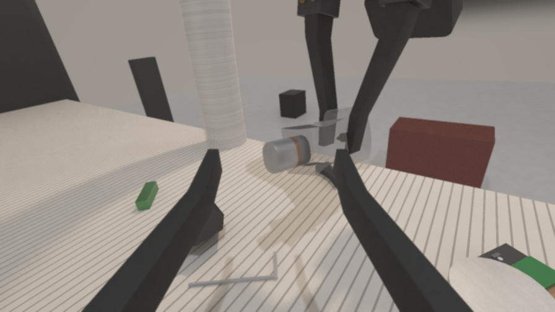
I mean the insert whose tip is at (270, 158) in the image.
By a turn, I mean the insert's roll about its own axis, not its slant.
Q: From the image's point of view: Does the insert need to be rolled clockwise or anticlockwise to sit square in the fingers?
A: clockwise

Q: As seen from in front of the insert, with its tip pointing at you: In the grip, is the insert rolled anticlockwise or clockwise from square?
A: anticlockwise

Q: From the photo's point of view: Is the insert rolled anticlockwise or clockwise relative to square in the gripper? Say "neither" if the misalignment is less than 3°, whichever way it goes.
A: anticlockwise
